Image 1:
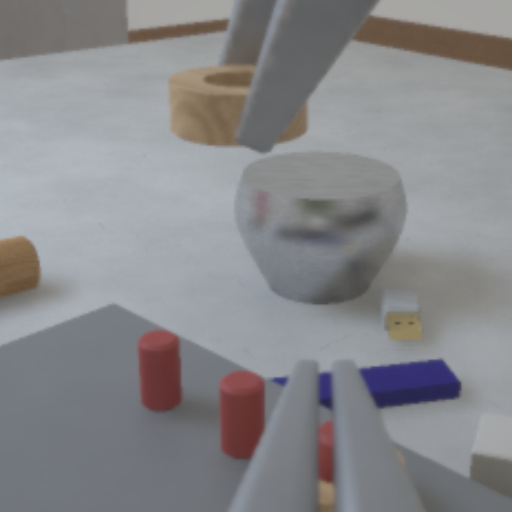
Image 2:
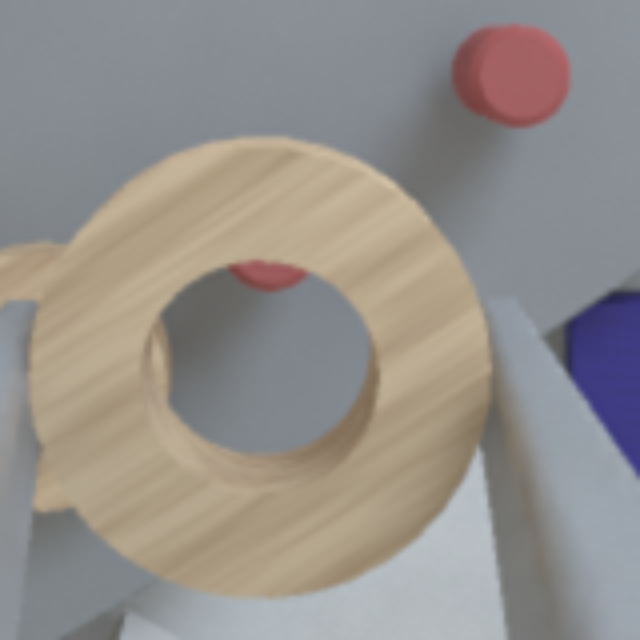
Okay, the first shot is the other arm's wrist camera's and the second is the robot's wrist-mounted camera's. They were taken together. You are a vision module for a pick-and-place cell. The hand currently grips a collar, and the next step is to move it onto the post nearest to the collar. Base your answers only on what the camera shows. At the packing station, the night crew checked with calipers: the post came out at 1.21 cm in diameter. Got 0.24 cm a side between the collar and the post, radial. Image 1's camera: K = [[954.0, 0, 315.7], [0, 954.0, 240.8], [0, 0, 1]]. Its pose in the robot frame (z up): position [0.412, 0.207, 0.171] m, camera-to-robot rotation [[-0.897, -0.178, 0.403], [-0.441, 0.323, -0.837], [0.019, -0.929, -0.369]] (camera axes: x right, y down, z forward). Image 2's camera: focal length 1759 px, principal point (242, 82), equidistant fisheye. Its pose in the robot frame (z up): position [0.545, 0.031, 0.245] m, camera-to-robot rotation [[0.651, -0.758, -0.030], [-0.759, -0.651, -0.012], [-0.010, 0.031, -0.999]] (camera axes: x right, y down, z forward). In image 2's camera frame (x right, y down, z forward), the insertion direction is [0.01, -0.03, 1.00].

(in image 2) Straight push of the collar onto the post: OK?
Yes. It's lined up and straight, so slide it straight on.
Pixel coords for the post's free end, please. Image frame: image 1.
(241, 379)
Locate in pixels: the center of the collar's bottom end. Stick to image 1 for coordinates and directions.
(239, 128)
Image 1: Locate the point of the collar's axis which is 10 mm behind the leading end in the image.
(239, 87)
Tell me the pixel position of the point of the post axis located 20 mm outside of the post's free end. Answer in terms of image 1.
(241, 312)
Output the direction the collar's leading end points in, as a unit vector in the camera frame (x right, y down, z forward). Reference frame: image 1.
[-0.02, 0.93, 0.37]
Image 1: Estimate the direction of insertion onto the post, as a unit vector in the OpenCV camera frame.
[-0.02, 0.93, 0.37]
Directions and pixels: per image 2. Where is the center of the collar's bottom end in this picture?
(260, 348)
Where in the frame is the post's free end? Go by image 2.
(271, 241)
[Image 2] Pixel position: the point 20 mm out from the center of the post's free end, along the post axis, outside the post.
(272, 264)
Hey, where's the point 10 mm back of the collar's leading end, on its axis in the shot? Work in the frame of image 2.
(259, 373)
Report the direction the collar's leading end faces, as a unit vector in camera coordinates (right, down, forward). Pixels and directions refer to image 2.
[0.01, -0.03, 1.00]
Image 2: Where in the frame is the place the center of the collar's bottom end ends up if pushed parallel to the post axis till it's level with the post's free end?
(260, 240)
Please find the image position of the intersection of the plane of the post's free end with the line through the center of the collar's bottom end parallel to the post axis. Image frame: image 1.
(242, 382)
